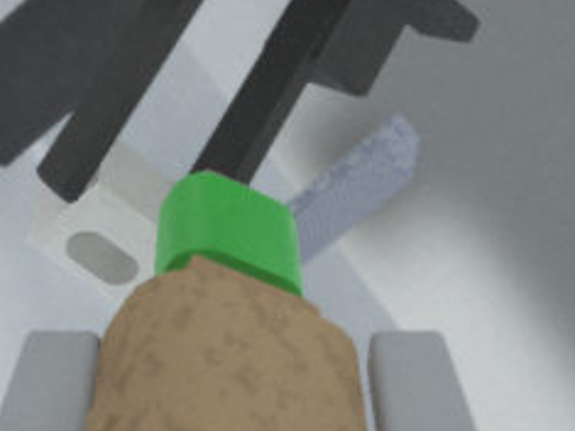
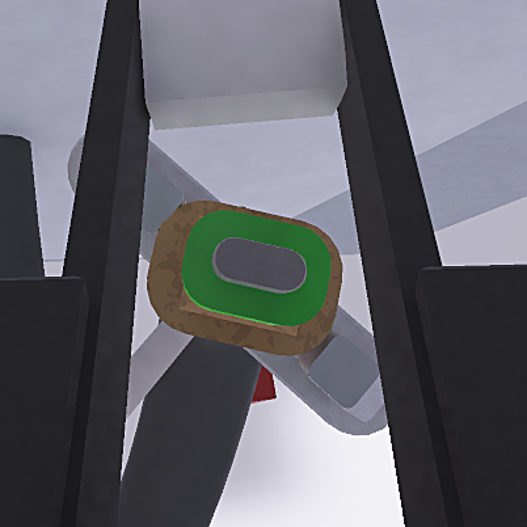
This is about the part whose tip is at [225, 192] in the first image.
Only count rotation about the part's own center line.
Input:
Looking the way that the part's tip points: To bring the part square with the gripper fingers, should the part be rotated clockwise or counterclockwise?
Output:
counterclockwise

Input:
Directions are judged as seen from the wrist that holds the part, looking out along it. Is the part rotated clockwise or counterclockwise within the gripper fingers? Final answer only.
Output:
clockwise

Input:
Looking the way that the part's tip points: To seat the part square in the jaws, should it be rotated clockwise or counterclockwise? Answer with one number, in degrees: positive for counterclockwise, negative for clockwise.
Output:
29

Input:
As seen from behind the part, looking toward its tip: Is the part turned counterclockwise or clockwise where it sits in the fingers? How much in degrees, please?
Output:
29° clockwise
